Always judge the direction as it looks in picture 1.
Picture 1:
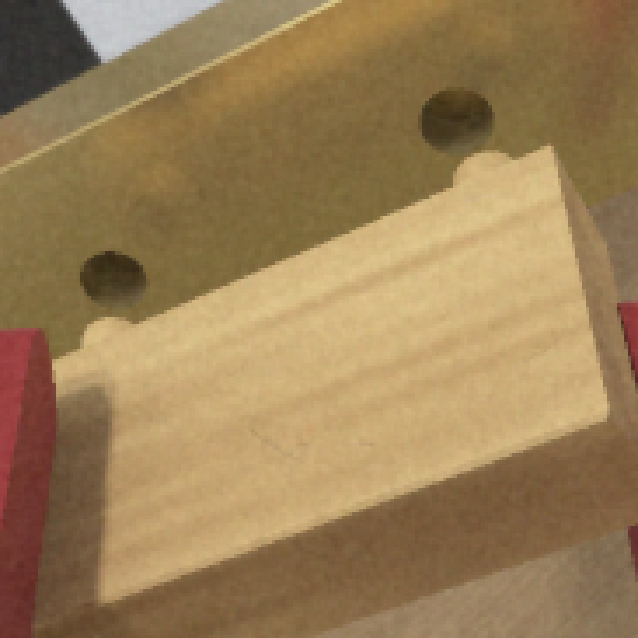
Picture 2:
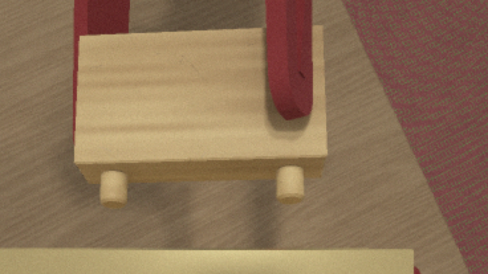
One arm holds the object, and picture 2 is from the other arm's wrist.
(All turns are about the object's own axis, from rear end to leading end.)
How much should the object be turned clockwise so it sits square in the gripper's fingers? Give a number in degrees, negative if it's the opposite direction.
26
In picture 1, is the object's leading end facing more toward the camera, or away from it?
away
